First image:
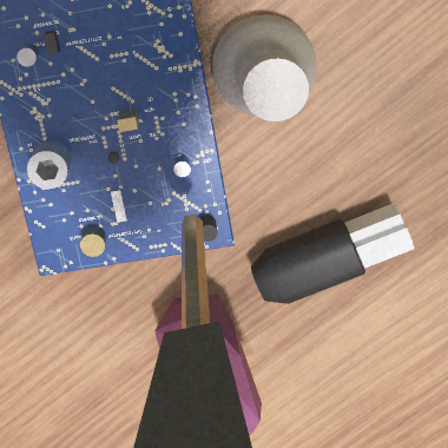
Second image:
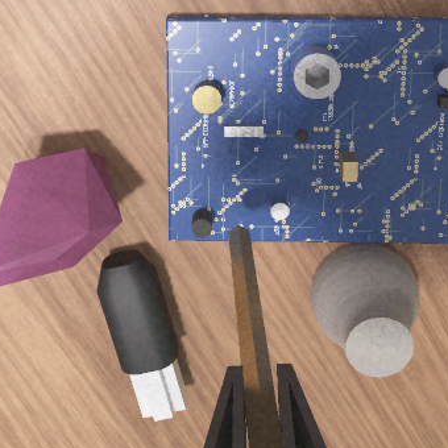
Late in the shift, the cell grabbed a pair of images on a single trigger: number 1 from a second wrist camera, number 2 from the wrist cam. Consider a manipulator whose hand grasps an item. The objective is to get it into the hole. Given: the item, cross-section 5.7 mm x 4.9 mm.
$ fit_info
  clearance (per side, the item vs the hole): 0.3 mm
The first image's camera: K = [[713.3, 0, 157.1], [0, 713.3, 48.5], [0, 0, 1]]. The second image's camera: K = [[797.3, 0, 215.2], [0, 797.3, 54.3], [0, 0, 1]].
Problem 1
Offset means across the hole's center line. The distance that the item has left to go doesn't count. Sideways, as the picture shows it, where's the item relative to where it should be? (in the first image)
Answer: Too far right
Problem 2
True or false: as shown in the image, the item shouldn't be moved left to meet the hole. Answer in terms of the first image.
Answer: False
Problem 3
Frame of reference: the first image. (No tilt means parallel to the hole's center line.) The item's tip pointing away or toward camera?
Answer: away
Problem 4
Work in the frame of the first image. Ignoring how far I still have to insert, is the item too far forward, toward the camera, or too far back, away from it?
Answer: It's too far back.
